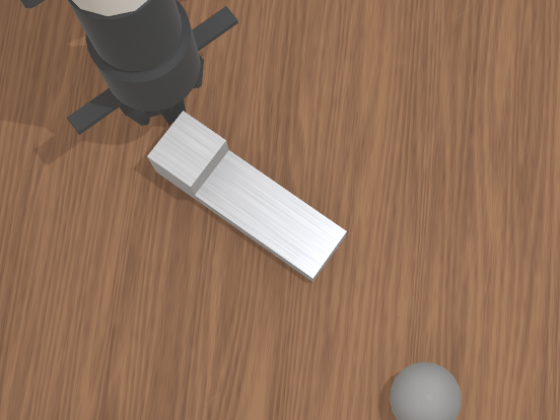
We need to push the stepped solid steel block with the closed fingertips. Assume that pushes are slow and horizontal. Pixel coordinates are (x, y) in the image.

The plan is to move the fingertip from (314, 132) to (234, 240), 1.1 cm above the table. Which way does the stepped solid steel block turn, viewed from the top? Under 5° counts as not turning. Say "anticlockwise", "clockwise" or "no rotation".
clockwise
